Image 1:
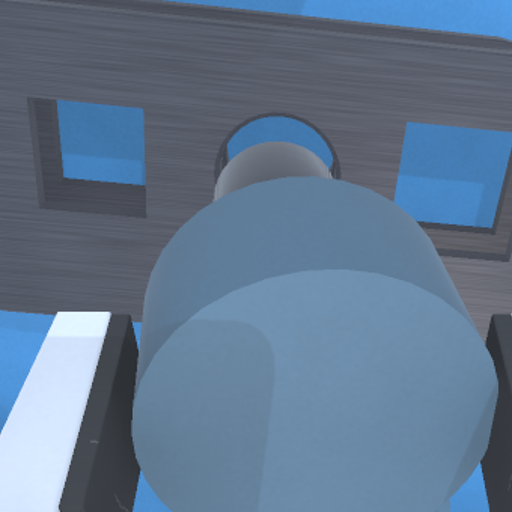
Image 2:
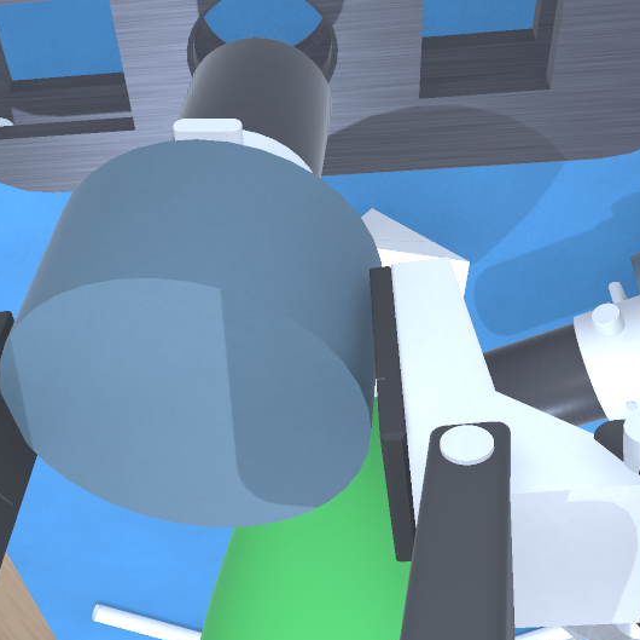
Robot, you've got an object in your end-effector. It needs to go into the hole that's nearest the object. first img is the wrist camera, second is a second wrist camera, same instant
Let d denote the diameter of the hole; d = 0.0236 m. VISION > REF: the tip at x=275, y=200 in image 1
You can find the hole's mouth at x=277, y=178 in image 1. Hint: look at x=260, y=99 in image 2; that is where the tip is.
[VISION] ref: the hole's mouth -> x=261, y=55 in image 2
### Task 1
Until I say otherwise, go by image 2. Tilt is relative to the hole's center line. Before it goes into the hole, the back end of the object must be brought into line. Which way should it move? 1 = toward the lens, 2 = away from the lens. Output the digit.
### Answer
2

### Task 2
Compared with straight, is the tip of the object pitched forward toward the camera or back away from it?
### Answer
The tip is pitched back away from the camera.

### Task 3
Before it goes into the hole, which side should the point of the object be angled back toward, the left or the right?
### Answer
It should be angled back toward the left.

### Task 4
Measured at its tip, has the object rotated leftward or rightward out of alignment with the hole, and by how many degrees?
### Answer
Rightward, 7°

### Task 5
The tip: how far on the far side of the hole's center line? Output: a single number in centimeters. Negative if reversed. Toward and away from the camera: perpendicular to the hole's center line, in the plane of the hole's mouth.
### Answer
0.00

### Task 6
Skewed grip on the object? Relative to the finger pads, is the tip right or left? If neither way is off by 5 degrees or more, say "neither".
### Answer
right
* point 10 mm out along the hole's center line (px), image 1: x=275, y=195
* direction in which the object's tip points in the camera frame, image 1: [-0.11, -0.63, 0.77]
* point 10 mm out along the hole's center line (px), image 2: x=261, y=90
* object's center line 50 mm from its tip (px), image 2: x=206, y=314
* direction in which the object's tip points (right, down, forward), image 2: [0.19, -0.72, 0.67]
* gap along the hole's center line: 1.26 cm
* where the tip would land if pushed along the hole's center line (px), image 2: x=261, y=55
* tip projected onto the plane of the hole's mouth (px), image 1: x=277, y=178

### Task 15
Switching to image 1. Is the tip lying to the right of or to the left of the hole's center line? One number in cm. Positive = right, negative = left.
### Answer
0.00

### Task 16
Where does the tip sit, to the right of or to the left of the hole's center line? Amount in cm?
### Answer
0.00 cm

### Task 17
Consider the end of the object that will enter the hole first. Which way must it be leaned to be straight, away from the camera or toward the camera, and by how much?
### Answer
Away from the camera, 3°

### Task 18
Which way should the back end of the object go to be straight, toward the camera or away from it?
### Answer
Toward the camera, by 3°.
